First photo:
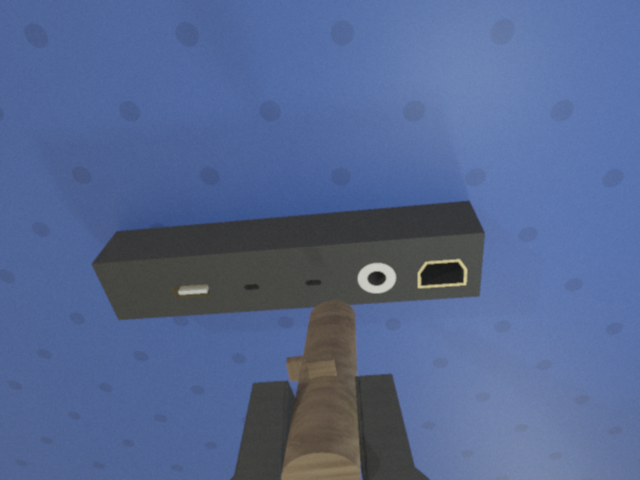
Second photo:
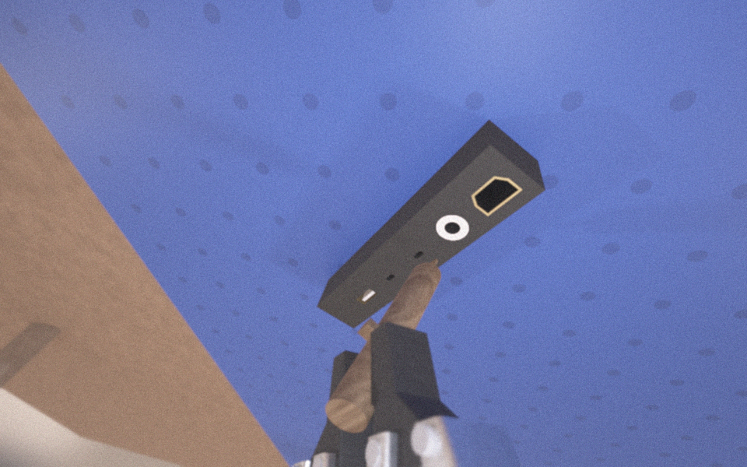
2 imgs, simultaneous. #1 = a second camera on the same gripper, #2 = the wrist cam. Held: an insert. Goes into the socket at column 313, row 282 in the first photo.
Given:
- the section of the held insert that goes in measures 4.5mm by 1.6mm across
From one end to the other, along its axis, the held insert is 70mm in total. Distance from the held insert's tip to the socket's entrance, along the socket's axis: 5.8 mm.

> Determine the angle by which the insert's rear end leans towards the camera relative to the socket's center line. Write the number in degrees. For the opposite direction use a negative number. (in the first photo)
16

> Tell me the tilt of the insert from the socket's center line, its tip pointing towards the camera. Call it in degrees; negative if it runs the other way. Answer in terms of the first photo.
-16

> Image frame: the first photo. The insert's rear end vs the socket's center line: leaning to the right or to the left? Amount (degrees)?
left, 2 deg

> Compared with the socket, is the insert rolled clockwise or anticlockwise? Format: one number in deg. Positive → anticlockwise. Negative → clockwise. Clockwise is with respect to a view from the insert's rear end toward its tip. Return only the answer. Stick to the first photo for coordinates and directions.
4

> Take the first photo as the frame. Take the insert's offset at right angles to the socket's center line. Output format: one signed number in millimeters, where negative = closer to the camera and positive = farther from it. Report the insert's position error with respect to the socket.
2.7

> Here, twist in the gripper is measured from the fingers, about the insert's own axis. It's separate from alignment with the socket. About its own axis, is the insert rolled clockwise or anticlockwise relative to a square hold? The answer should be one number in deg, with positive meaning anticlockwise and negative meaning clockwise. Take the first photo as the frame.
4

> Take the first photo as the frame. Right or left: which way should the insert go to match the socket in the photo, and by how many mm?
Left, 6.8 mm

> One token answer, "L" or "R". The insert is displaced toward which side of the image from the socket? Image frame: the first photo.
R
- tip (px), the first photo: (333, 302)
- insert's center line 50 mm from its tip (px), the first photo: (326, 402)
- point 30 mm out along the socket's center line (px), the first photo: (307, 352)
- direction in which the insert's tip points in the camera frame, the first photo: [0.06, -0.30, 0.95]
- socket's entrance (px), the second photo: (418, 255)
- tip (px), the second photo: (433, 262)
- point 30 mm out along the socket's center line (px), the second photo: (407, 313)
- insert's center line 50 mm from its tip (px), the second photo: (381, 353)
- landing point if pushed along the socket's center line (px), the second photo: (435, 252)
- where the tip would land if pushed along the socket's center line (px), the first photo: (333, 290)
